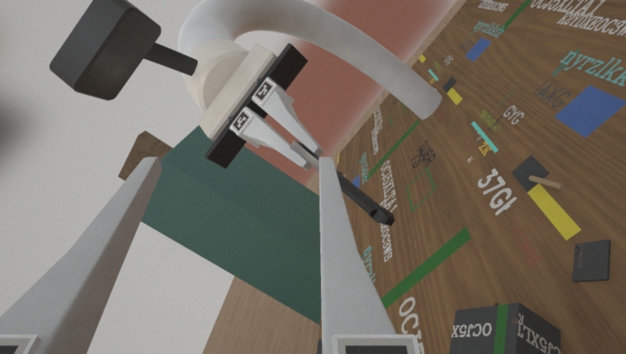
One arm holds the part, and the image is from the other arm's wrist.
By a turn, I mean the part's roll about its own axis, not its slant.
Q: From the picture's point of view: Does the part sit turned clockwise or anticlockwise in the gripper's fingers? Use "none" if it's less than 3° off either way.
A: anticlockwise

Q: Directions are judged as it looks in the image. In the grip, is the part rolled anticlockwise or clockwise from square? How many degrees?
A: 12° anticlockwise
